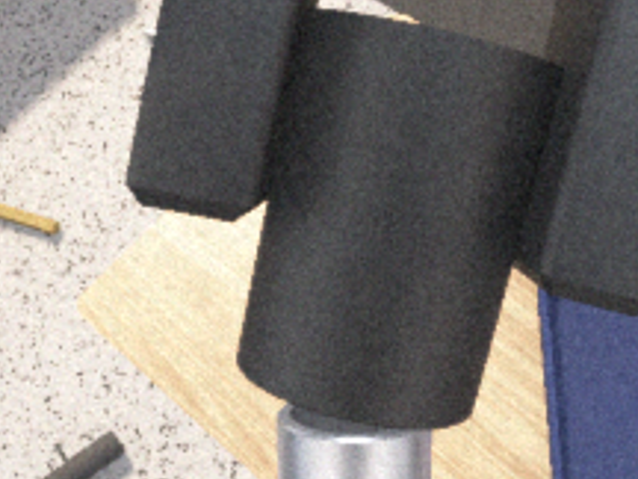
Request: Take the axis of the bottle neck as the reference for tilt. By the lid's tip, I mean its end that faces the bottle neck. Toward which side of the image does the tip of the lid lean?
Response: Left
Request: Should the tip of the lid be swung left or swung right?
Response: It should be swung right.
